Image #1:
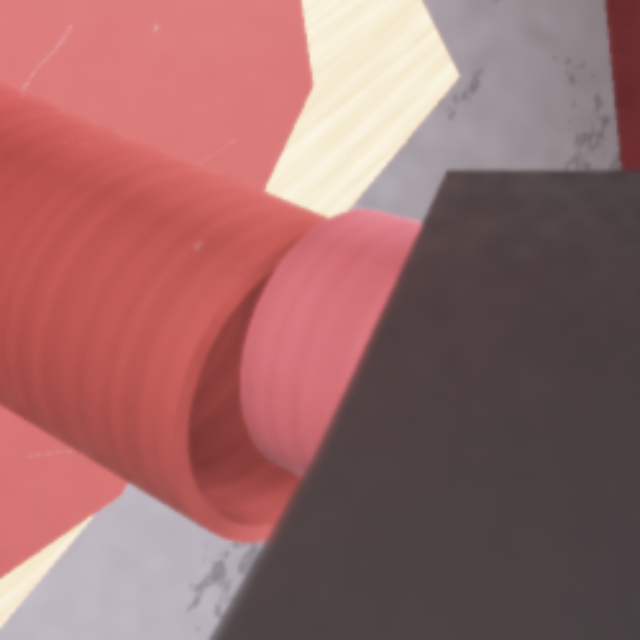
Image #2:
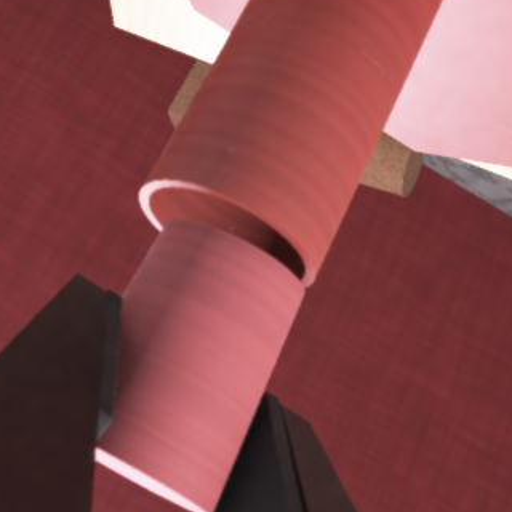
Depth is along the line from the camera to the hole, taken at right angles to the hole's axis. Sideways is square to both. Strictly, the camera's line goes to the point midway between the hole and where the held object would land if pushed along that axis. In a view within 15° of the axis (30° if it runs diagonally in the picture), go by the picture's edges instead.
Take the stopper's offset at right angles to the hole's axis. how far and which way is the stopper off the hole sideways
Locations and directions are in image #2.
2.4 mm right
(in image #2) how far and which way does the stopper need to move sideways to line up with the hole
2.4 mm left
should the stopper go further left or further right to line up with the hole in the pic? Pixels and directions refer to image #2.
further left
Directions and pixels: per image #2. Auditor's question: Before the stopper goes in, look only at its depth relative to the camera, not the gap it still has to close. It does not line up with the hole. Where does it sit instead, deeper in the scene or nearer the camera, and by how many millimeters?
Deeper in the scene, 3.6 mm
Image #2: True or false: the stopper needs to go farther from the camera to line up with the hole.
False
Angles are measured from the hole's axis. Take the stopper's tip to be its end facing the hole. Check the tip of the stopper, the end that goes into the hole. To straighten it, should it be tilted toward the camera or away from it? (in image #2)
Away from it
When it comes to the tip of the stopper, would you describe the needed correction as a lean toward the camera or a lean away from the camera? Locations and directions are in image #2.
Away
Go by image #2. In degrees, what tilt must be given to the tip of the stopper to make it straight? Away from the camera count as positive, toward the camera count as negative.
+5°
